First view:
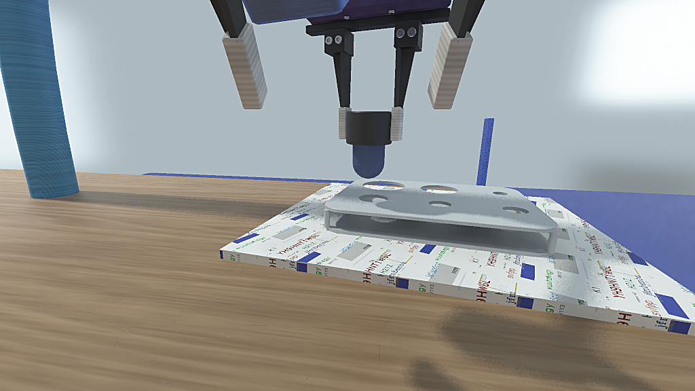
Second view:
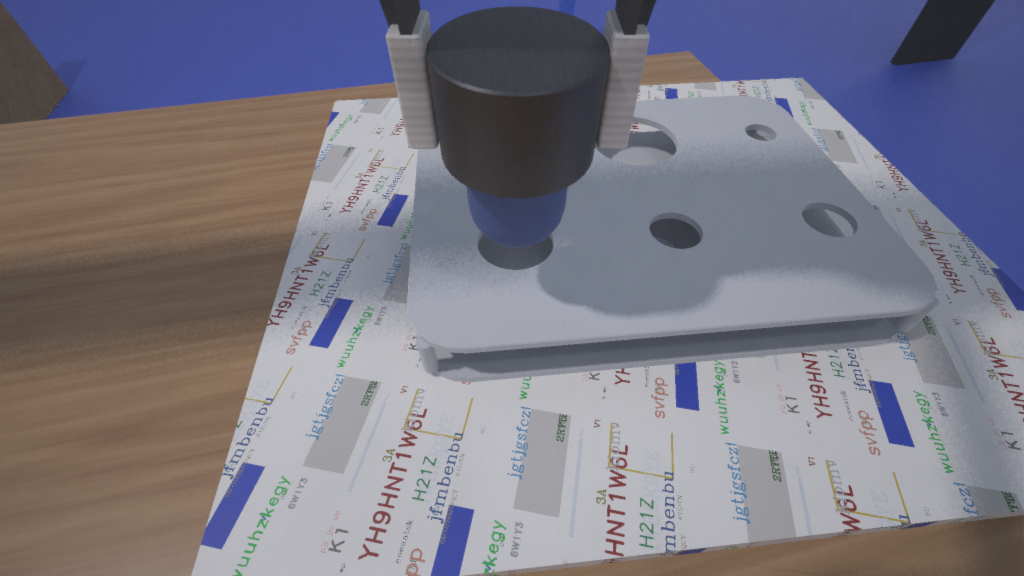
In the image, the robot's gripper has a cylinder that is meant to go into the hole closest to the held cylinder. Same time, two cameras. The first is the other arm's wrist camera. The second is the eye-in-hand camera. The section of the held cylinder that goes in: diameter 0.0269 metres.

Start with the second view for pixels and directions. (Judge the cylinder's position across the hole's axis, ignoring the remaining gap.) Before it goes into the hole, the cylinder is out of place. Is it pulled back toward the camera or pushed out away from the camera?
Pulled back
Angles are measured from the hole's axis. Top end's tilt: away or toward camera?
toward
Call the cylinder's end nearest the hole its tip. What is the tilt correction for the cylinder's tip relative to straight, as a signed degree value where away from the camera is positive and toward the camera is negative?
-2°
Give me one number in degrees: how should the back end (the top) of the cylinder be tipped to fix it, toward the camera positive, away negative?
-2°
